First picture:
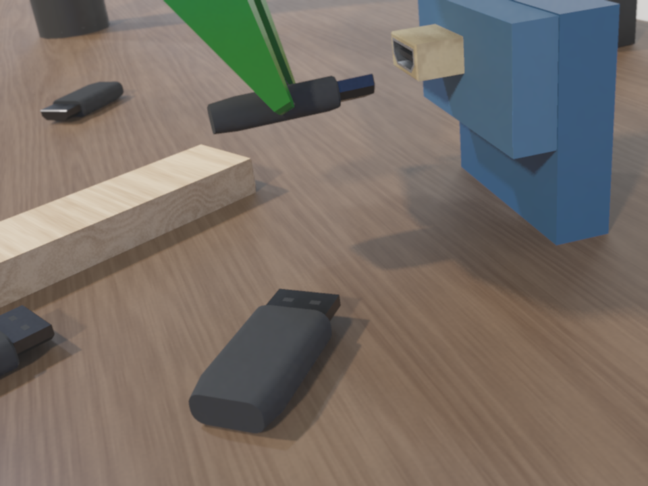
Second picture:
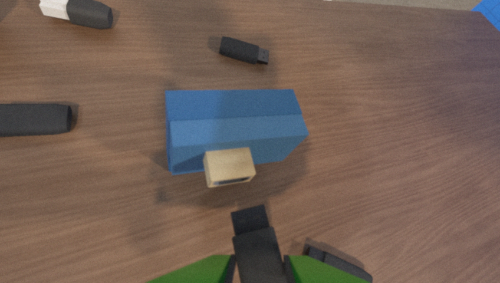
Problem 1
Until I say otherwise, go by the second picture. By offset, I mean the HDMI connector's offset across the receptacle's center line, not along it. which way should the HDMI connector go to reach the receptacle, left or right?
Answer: left
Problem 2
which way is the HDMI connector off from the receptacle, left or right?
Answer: right
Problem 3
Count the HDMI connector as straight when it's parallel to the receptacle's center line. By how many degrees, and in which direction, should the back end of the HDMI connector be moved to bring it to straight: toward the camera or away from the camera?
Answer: 2°, toward the camera
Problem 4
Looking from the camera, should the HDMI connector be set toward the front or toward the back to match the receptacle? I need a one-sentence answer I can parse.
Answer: It should be set toward the front.
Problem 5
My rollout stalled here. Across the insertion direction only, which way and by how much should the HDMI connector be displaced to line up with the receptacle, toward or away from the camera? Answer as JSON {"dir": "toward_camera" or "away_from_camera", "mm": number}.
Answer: {"dir": "toward_camera", "mm": 5.8}
